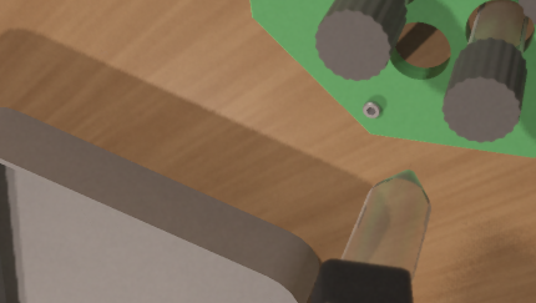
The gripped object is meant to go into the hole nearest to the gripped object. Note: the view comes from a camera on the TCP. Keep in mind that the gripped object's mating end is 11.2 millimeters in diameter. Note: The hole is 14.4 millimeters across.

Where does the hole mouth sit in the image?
(419, 51)
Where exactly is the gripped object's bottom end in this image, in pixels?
(408, 176)
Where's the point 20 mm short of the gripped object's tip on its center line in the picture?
(386, 240)
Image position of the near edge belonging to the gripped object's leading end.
(411, 170)
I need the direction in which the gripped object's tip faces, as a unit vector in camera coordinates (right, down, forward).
[0.26, -0.57, 0.78]
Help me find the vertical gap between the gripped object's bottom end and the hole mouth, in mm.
41.0 mm
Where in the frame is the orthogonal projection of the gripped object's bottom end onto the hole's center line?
(375, 163)
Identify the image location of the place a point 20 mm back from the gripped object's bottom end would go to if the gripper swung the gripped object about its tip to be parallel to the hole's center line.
(383, 253)
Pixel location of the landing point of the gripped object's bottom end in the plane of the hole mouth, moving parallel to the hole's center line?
(446, 62)
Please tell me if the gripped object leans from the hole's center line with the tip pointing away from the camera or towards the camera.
away
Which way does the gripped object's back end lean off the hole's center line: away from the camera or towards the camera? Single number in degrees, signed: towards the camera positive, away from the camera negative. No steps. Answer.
+8
